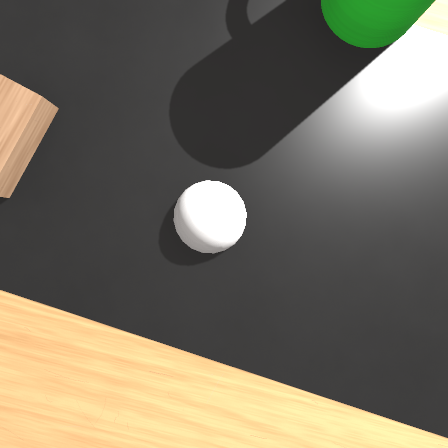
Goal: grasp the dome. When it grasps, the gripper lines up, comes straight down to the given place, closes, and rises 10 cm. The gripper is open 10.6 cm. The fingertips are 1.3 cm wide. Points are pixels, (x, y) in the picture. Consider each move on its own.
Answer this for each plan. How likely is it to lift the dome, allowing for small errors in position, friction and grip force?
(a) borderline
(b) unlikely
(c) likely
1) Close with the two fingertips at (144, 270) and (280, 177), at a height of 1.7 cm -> a
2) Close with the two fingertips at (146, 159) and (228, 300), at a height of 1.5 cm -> b
